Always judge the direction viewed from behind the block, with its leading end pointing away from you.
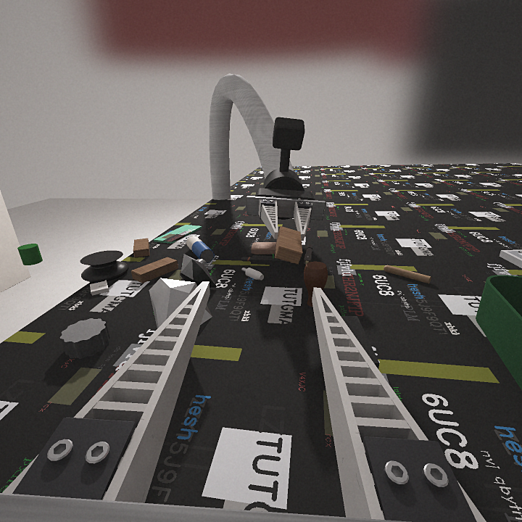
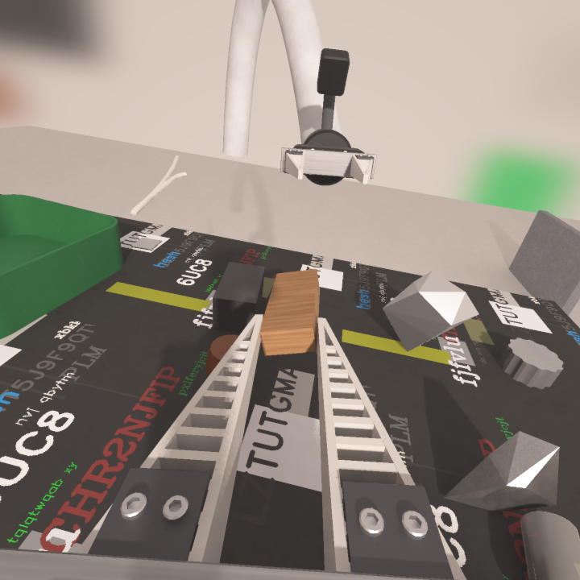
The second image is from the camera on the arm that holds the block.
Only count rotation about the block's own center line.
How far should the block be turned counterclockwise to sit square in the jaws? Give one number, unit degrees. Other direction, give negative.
-12.1
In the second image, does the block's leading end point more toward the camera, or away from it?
away
